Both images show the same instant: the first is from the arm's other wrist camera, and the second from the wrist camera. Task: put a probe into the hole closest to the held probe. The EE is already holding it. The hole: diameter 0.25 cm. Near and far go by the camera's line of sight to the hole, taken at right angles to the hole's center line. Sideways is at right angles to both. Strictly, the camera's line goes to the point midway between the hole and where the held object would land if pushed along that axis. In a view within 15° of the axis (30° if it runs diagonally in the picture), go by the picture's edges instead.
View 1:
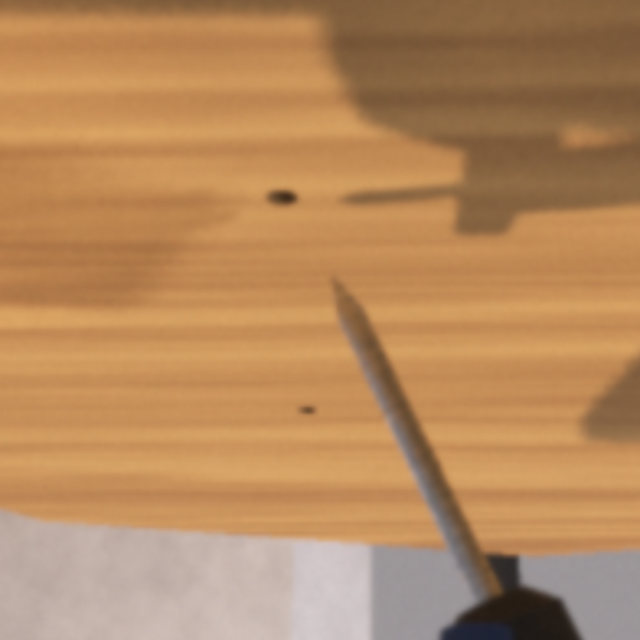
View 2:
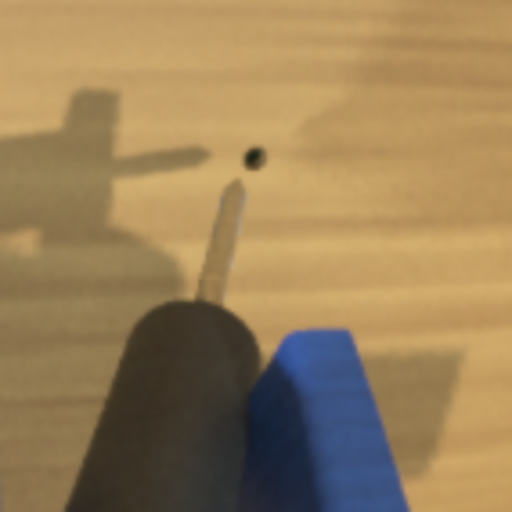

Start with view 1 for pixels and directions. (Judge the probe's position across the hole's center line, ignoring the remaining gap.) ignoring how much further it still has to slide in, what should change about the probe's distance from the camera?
make it closer
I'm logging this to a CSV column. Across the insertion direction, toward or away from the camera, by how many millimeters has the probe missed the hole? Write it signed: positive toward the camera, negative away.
-1
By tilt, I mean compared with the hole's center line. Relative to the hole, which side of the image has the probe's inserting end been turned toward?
Left
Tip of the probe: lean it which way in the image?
Right
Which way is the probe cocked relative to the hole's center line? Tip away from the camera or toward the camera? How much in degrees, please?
away, 1.7°
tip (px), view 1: [333, 277]
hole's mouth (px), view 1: [281, 197]
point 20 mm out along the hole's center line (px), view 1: [279, 451]
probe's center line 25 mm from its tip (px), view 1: [476, 573]
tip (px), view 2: [238, 179]
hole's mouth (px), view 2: [255, 158]
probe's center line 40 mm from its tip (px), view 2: [166, 456]
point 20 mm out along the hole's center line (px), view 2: [336, 267]
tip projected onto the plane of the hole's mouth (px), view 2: [216, 149]
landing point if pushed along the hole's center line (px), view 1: [333, 203]
